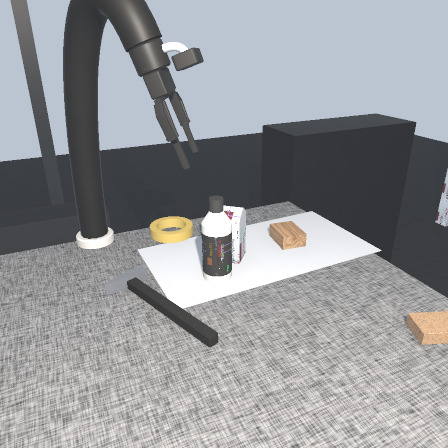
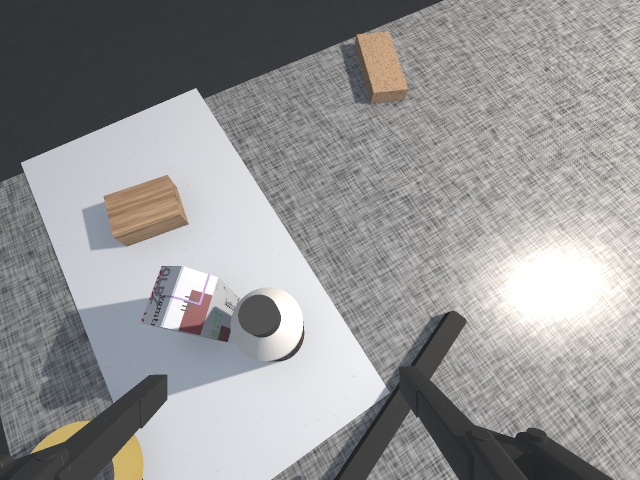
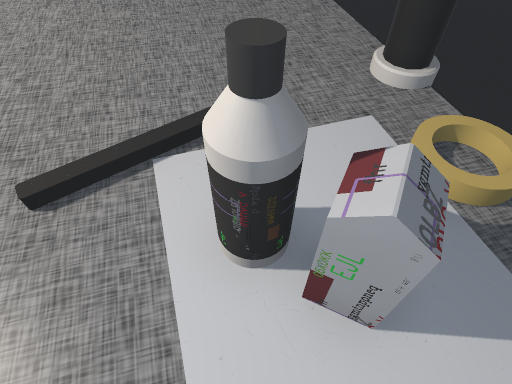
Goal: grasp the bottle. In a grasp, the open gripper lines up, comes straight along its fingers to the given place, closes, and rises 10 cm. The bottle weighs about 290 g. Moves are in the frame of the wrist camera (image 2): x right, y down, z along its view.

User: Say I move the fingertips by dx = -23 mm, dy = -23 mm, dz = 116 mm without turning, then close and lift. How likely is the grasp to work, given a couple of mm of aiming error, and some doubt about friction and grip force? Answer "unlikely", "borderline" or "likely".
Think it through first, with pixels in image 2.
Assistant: Open fingertips: (206, 291) and (334, 288)
Their height above the table: 157 mm
Way in: clear.
The fingers overlap it by 21 mm from their tips.
They only catch its edge, so the first finger pushes it aside.
Answer: unlikely
